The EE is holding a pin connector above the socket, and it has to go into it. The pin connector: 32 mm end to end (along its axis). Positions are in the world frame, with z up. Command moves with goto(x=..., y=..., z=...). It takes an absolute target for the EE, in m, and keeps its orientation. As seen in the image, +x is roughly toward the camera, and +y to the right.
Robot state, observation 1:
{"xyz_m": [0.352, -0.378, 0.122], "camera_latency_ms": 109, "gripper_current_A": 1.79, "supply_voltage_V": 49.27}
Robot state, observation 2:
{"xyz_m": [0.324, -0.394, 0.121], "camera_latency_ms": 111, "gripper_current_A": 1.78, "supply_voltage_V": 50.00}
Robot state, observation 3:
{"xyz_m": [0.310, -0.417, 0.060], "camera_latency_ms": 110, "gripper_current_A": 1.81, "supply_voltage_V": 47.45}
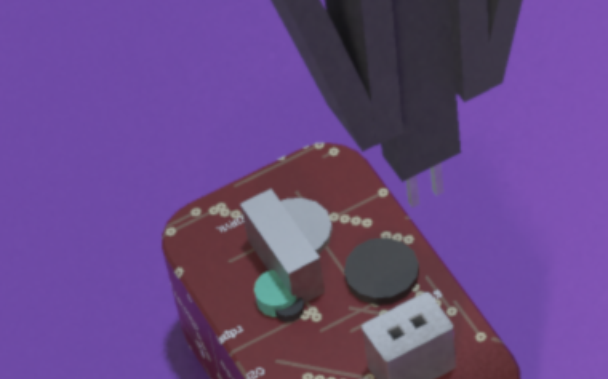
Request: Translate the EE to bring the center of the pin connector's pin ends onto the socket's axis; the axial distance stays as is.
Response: goto(x=0.308, y=-0.420, z=0.060)
